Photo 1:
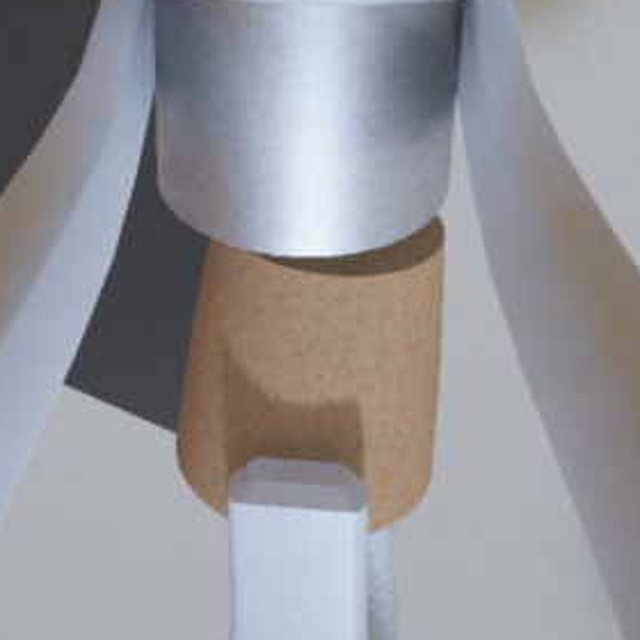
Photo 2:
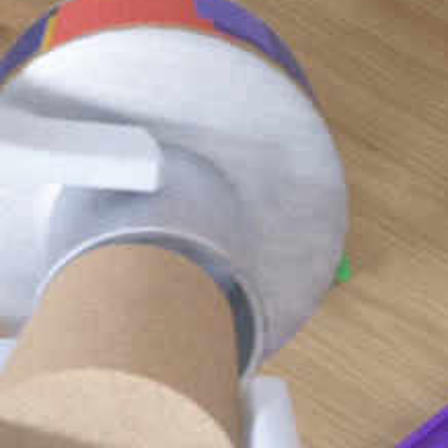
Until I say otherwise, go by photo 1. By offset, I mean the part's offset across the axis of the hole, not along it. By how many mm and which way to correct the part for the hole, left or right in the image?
3 mm left
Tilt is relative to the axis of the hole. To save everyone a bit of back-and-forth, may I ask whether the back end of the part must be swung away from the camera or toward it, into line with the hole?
Away
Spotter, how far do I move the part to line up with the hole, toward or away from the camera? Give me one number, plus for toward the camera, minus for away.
-2 mm
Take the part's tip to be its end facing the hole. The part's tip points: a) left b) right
b
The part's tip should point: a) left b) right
a
